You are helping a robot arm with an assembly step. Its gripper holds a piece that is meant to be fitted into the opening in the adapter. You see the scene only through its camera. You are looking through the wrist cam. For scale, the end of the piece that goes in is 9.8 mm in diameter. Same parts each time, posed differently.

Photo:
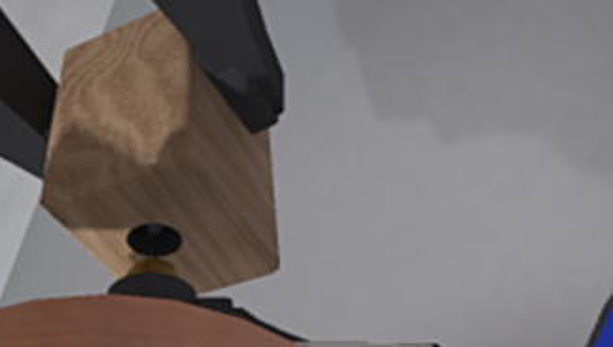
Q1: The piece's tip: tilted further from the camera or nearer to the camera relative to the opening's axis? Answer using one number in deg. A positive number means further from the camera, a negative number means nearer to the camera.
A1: 0.0
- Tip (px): [153, 271]

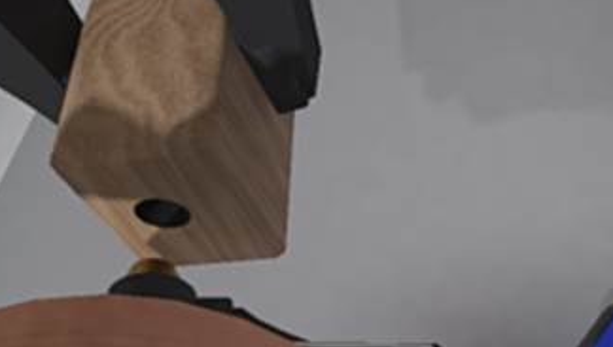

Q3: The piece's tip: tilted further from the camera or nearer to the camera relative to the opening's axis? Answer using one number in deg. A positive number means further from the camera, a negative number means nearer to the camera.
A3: 9.6
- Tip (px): [153, 270]

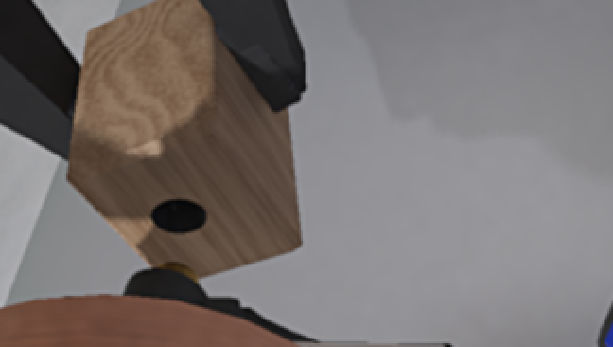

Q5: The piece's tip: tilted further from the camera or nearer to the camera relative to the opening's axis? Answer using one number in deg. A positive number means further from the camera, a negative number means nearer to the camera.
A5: 9.3
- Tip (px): [177, 277]

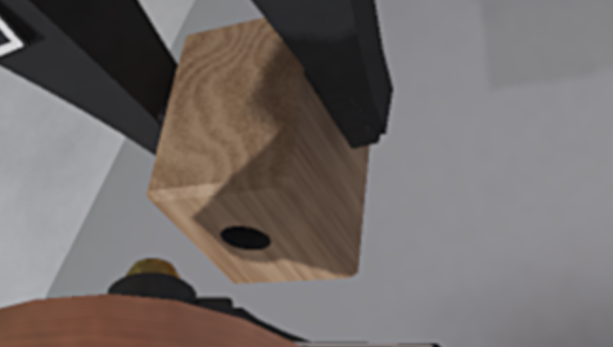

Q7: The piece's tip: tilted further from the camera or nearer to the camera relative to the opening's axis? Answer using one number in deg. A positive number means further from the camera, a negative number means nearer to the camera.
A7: 11.4
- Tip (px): [153, 271]

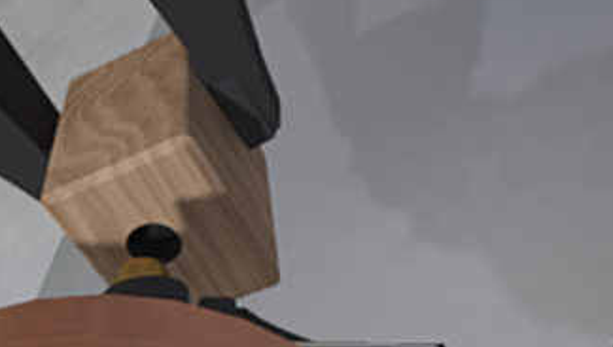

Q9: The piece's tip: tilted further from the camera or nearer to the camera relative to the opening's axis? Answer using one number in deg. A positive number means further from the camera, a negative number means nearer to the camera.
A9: -16.2
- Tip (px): [141, 269]

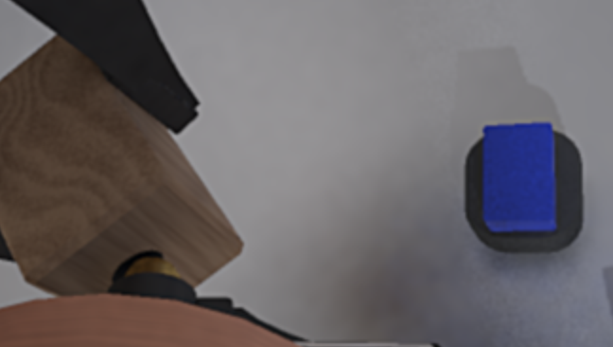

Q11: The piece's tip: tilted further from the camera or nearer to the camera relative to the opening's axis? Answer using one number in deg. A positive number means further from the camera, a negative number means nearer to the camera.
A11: 10.1
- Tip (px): [153, 271]

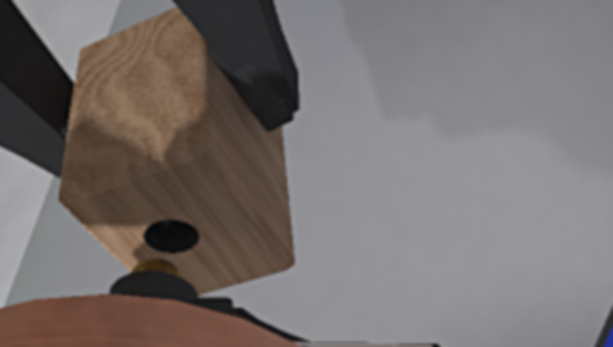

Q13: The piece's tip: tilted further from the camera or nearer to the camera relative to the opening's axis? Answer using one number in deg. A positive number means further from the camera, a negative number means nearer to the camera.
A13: 2.9
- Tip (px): [156, 272]

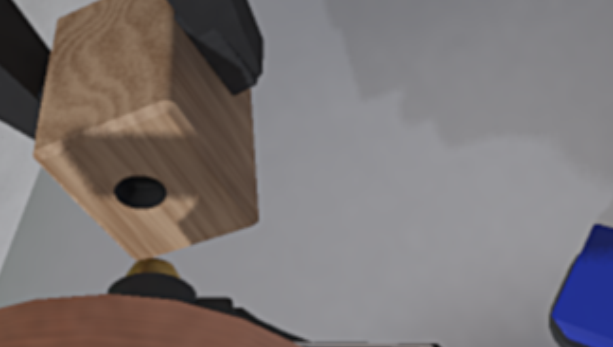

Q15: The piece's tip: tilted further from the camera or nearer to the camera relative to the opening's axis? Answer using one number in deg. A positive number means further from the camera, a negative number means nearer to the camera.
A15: 0.0
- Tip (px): [153, 271]
